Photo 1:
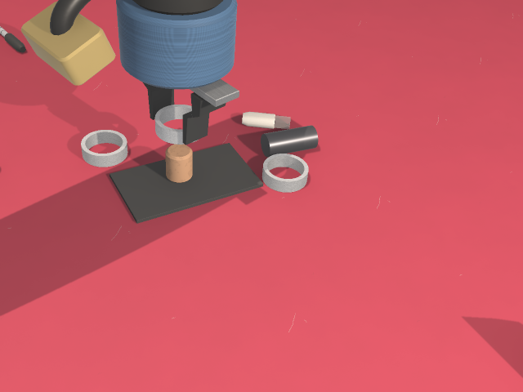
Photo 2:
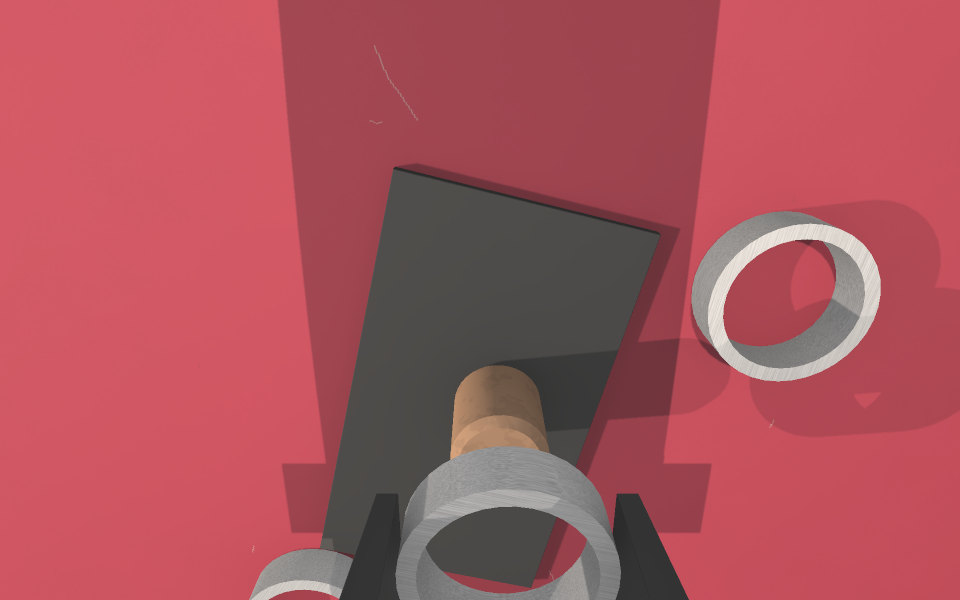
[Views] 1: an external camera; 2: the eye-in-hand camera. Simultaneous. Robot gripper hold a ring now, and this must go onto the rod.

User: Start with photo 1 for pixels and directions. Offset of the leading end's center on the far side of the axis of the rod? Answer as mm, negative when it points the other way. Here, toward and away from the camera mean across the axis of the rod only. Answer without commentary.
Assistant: 1.3

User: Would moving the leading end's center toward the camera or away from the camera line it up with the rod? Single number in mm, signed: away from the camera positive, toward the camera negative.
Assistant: -1.3

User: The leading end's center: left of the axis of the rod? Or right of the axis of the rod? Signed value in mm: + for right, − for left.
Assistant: 1.0

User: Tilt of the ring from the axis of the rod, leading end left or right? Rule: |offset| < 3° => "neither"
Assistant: neither
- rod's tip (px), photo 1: (179, 150)
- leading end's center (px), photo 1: (180, 130)
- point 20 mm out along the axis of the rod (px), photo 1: (178, 130)
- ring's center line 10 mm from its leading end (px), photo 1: (179, 120)
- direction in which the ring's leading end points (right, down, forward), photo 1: [-0.07, 0.76, 0.65]
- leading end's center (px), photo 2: (505, 530)
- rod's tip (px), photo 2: (500, 463)
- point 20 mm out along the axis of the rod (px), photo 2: (503, 526)
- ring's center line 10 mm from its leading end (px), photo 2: (507, 570)
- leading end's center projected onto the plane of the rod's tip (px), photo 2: (502, 468)
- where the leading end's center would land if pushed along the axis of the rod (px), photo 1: (180, 149)

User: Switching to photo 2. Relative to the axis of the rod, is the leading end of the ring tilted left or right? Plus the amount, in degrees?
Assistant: 0°
